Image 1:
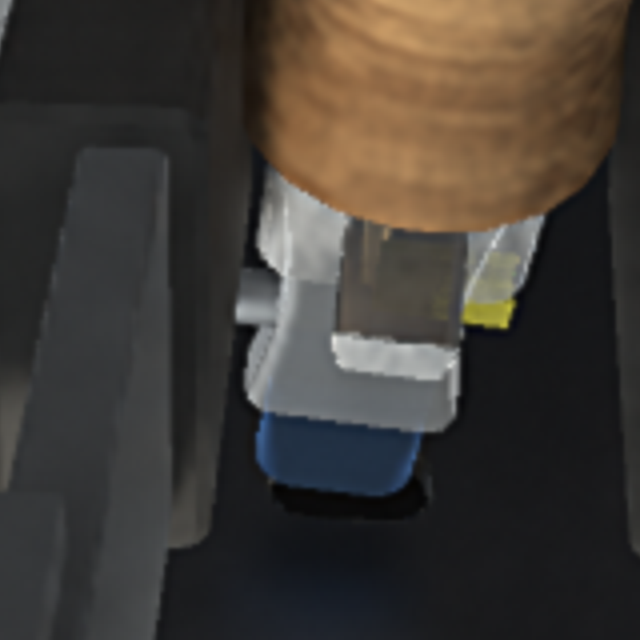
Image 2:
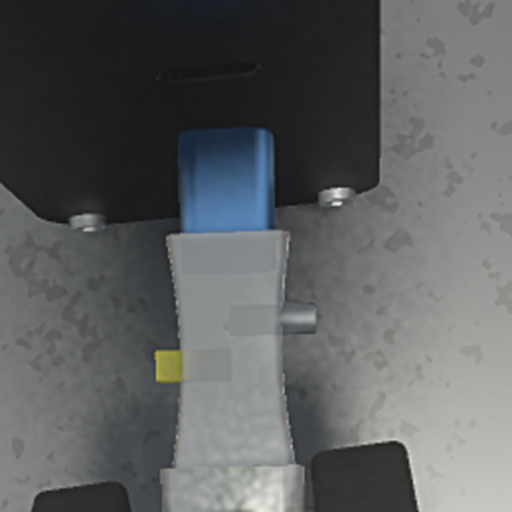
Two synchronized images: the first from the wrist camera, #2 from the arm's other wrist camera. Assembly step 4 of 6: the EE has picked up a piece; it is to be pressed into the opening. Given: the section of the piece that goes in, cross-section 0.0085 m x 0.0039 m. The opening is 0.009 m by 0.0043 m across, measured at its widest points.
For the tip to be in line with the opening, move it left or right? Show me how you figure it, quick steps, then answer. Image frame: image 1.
Tip at [333, 459], opening at [350, 480]
Gap along the axis ≈ 6.0 mm
Pushed straight in, it lands at [328, 507]
Its miss has a component of 18.9 px left
Scale that way ≈ 17.96 px/mm
Offset = 18.9 / 17.96 = 1.1 mm
Answer: right

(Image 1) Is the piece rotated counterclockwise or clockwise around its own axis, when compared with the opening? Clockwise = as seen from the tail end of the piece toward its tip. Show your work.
Across its tip, its midline runs from [260, 450] to [407, 469]
Matched to the opening, that would run from [260, 453] to [407, 465]
So it's rolled about 3° clockwise
Answer: clockwise

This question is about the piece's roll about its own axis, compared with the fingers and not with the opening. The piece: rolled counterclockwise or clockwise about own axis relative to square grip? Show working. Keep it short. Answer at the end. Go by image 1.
Across its tip, its midline runs from [260, 450] to [407, 469]
Square in the fingers, that would run from [260, 453] to [407, 465]
So it's rolled about 3° clockwise
Answer: clockwise

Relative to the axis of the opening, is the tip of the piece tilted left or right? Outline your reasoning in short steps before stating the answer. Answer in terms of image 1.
Tip at [333, 459]
30 mm back along its center line: [400, 176]
If it were straight, that would be at [363, 172]
The difference has a component of 37.3 px right
At about 21.45 px/mm, that's 37.3 / 21.45 = 1.7 mm
Its tail end leans asin(1.7 / 30) = 3° that way, so its tip points left
Answer: left

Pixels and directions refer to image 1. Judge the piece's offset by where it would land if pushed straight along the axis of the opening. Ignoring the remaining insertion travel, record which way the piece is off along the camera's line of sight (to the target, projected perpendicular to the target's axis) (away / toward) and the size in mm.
Toward, 1.8 mm

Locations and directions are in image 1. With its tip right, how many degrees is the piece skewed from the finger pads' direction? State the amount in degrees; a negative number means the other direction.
-6

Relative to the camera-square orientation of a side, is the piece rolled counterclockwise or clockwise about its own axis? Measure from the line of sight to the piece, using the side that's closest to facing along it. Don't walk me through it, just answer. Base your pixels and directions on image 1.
counterclockwise

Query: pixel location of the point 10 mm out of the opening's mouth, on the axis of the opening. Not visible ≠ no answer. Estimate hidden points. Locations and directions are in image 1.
[360, 397]

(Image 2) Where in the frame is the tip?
[225, 133]

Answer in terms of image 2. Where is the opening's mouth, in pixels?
[208, 73]

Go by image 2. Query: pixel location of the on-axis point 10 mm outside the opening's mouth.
[218, 183]

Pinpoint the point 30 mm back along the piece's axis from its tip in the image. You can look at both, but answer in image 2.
[234, 469]

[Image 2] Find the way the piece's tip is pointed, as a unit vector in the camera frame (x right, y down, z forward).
[-0.03, -1.00, 0.00]

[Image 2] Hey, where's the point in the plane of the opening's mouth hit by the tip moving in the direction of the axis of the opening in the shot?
[219, 66]
